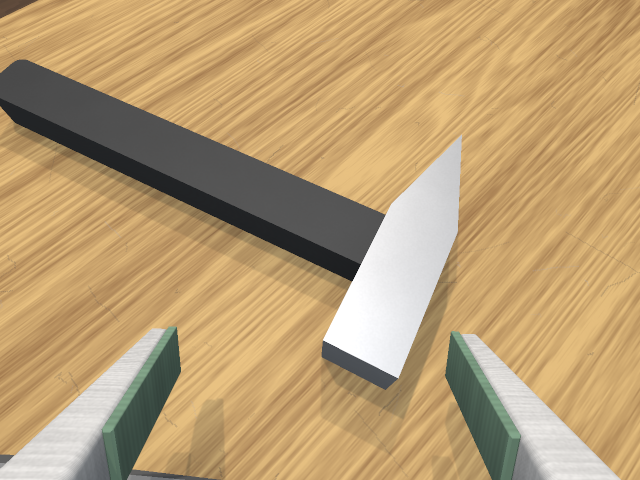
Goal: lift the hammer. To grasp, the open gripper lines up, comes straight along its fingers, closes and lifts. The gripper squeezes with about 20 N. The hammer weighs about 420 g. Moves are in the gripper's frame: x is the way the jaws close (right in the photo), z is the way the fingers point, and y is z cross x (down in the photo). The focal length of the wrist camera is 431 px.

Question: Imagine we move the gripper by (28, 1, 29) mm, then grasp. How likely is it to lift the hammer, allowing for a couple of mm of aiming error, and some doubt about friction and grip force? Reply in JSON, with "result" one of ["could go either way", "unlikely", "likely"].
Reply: {"result": "likely"}

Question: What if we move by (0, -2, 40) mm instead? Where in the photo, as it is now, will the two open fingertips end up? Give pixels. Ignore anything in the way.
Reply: (212, 284) and (417, 288)

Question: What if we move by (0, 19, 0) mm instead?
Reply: (184, 404) and (440, 408)
